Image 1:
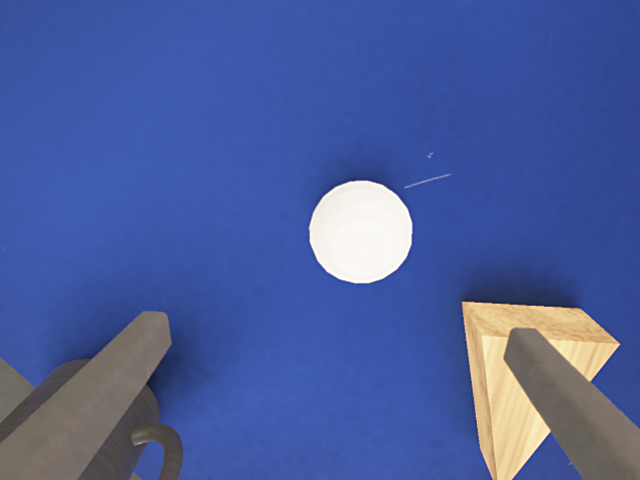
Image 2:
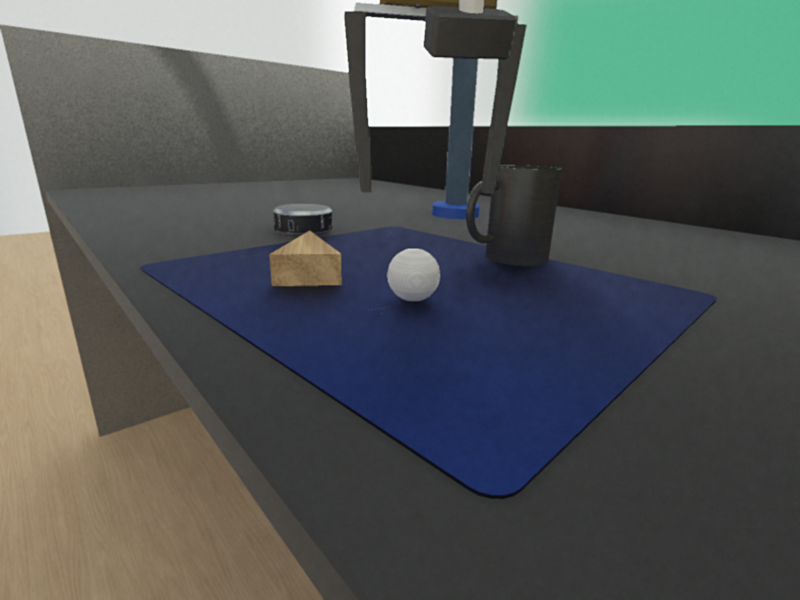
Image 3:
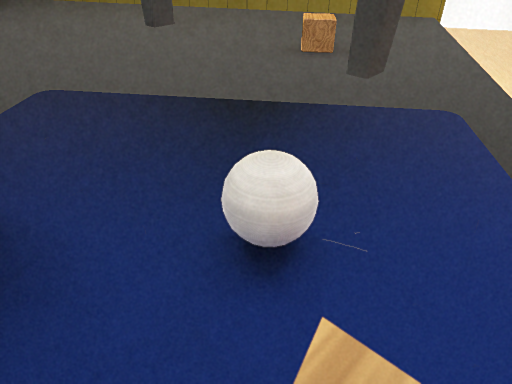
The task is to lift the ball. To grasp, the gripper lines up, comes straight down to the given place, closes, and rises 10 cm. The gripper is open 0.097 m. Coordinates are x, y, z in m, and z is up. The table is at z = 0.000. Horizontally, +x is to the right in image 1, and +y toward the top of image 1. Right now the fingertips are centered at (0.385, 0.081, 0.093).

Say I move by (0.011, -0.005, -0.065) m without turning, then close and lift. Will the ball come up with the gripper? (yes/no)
yes

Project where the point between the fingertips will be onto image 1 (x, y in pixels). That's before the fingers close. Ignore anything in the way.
(358, 259)
